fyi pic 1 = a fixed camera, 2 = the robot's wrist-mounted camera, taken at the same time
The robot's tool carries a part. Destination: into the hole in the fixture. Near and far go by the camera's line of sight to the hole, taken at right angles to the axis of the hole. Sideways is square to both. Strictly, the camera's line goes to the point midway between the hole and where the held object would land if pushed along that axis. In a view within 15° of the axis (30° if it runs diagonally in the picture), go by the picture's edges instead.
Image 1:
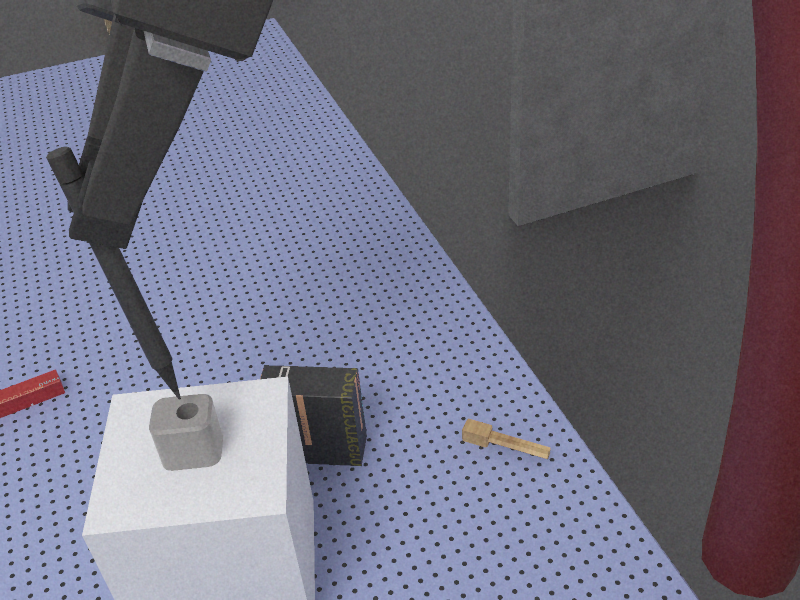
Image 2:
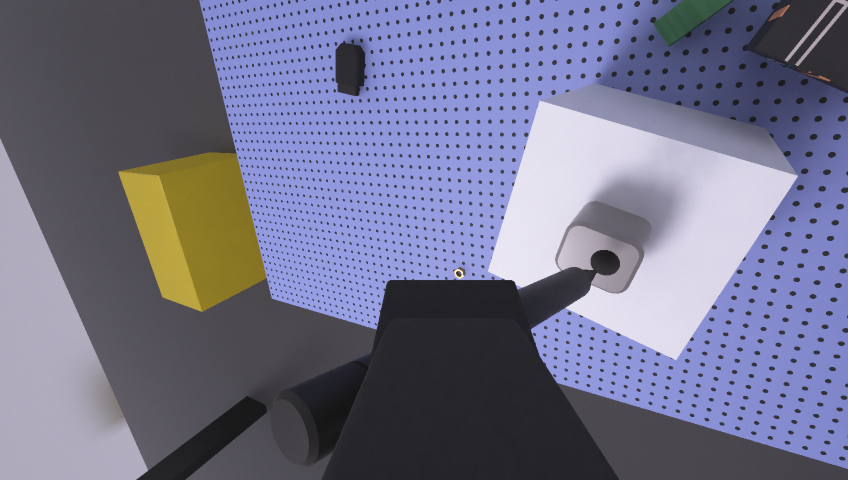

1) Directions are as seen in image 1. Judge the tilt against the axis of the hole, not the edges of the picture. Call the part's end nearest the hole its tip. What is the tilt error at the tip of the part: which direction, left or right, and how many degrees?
Right, 7°
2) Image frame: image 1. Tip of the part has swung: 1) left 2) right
2
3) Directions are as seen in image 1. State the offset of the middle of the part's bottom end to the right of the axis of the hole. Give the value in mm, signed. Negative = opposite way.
-1.8
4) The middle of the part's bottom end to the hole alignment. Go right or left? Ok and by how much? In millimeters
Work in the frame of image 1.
Right, 1.8 mm
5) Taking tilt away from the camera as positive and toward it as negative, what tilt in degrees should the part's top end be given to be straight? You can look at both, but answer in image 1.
-14°
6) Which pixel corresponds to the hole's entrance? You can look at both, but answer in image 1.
(187, 411)
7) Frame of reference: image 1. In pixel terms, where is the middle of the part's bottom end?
(179, 399)
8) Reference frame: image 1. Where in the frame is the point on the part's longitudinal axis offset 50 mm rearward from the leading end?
(142, 324)
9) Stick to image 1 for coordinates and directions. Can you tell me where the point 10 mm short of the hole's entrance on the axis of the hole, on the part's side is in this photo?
(183, 398)
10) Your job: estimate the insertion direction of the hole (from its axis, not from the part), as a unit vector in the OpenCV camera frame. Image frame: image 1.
[0.06, 0.75, 0.65]
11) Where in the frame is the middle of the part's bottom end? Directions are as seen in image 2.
(595, 271)
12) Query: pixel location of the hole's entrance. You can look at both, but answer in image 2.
(604, 262)
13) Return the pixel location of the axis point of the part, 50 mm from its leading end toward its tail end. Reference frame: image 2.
(548, 296)
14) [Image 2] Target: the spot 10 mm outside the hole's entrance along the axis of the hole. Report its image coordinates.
(600, 272)
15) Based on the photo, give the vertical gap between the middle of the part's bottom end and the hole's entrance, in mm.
10.5 mm
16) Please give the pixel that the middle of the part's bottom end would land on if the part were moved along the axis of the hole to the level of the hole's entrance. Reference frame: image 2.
(600, 261)
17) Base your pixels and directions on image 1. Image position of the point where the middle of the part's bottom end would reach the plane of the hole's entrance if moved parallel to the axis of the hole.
(184, 412)
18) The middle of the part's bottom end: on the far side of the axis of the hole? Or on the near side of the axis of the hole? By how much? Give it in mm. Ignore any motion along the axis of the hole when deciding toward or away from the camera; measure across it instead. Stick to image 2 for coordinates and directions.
Far side, 0.4 mm
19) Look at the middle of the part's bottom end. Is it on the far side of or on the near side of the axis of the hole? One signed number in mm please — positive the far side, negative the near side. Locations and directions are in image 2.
0.4
